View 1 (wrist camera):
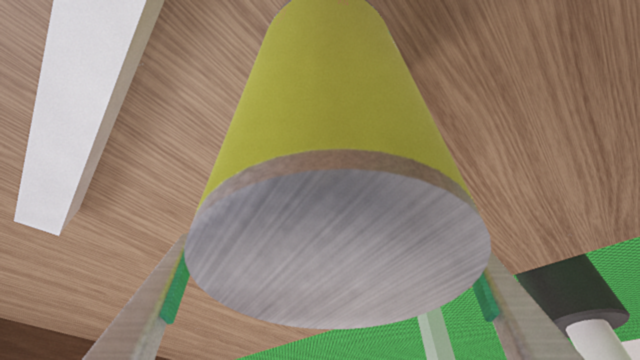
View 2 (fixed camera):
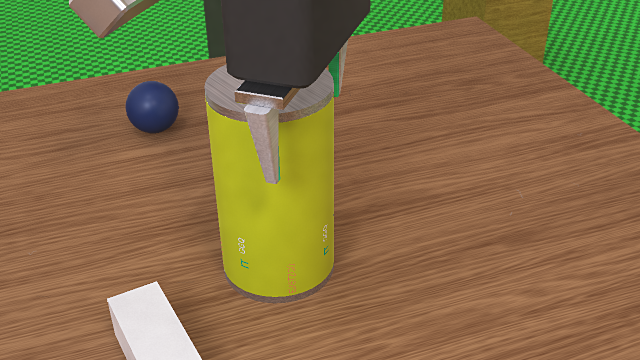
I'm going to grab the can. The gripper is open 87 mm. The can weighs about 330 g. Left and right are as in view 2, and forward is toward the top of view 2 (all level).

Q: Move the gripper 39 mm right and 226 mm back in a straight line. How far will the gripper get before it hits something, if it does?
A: All the way
